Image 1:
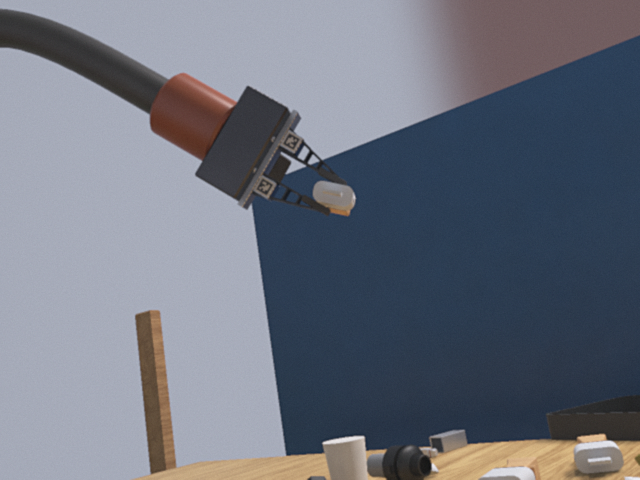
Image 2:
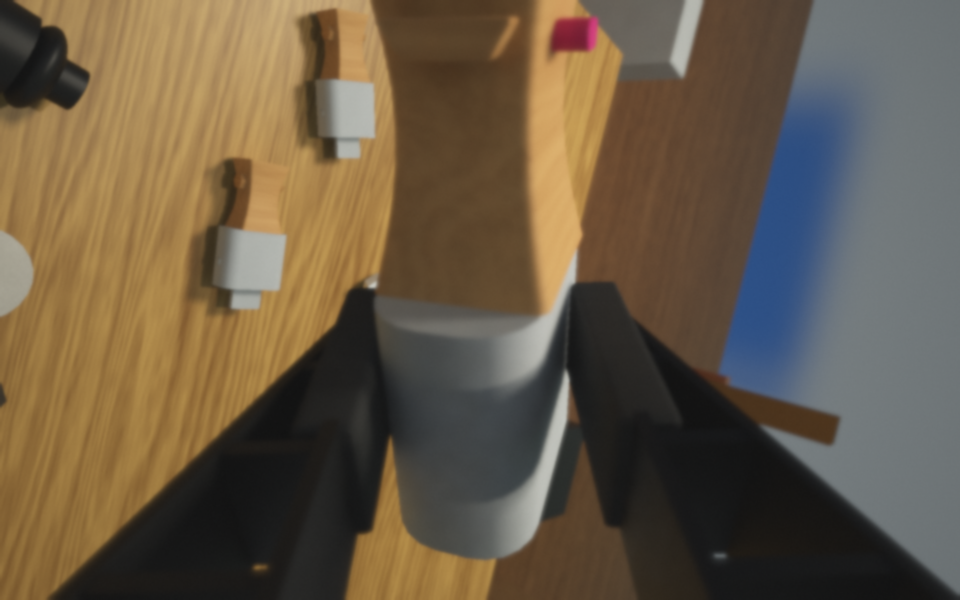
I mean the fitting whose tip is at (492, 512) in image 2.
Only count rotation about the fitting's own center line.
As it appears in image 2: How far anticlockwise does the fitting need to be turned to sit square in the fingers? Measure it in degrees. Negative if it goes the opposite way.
17.8
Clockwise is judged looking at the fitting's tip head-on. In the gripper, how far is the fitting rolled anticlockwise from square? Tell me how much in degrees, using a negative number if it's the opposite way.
17.8
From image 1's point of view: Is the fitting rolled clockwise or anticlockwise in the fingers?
Anticlockwise
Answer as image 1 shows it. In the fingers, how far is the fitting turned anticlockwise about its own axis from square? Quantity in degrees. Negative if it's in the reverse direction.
17.8
